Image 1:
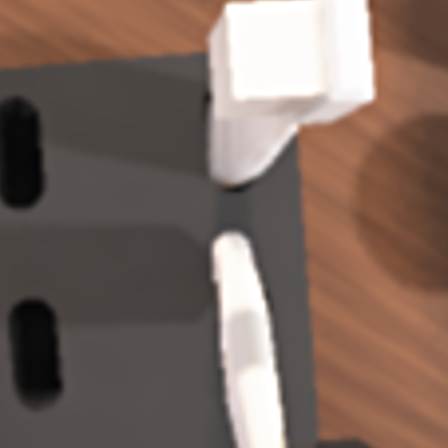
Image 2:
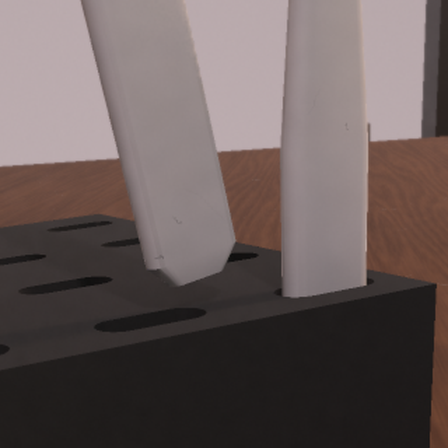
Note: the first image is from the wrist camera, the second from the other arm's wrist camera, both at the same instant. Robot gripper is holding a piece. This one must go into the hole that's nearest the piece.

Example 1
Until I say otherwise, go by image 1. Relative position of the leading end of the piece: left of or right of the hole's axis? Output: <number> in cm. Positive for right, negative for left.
-0.29
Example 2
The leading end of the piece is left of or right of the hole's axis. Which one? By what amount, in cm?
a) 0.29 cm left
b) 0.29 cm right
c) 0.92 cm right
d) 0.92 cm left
a
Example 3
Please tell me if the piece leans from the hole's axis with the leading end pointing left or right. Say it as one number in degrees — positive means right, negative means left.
4.0
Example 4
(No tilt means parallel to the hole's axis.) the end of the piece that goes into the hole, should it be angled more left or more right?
left
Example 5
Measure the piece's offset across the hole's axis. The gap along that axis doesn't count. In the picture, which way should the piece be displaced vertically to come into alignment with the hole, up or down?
Down
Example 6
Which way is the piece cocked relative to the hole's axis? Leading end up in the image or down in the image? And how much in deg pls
up, 9.3 degrees
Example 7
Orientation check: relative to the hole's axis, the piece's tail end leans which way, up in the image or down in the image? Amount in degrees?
down, 9.3 degrees
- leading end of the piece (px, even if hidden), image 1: [233, 278]
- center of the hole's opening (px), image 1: [246, 335]
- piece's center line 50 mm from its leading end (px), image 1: [245, 346]
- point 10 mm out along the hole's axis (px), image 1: [253, 338]
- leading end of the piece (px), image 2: [196, 277]
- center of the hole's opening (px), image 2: [150, 319]
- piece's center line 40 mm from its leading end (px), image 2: [140, 29]
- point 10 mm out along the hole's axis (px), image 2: [147, 258]
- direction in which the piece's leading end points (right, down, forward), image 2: [0.25, 0.92, 0.31]
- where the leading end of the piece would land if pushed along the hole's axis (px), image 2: [198, 307]
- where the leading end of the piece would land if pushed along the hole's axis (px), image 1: [230, 277]
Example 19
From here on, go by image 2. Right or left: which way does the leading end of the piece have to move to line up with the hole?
left
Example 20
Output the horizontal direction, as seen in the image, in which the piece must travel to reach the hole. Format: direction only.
left
